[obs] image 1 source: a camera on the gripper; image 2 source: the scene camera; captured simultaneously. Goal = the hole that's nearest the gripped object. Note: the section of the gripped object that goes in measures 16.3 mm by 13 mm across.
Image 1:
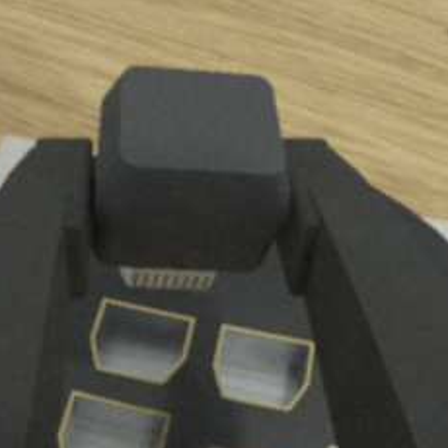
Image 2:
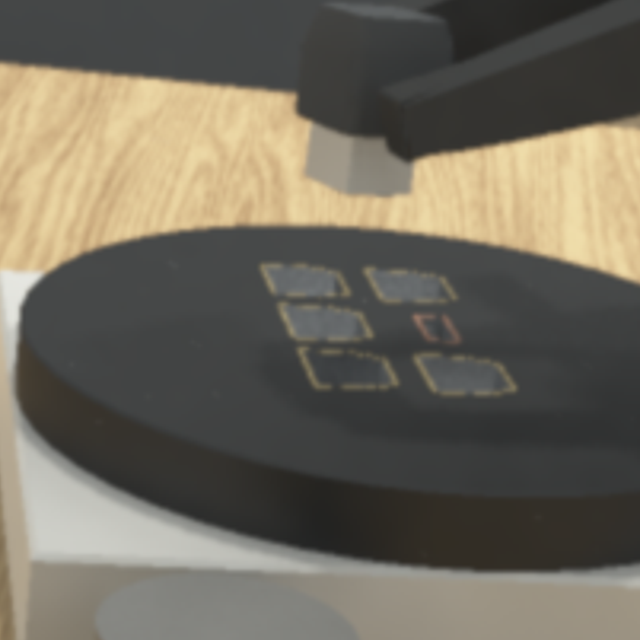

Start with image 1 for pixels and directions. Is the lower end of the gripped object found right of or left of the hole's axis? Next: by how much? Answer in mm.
Right, 3.9 mm
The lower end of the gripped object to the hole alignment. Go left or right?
Left
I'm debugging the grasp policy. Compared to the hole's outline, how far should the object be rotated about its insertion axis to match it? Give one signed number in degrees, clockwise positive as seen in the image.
14.6°
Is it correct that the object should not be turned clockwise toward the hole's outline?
No
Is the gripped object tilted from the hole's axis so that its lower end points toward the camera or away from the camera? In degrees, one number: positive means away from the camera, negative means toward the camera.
3.1
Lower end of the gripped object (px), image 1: (167, 249)
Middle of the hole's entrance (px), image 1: (139, 341)
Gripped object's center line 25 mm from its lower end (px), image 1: (195, 139)
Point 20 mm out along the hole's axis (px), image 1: (139, 286)
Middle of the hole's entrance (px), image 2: (348, 369)
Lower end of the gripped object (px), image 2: (360, 187)
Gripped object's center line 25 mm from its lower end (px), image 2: (379, 35)
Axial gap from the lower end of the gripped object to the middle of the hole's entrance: 30.7 mm
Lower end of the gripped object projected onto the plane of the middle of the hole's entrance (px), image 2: (338, 361)
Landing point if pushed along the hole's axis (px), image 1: (160, 341)
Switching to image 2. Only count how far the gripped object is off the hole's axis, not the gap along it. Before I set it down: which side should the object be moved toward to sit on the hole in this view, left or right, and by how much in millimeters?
Right, 1.9 millimeters
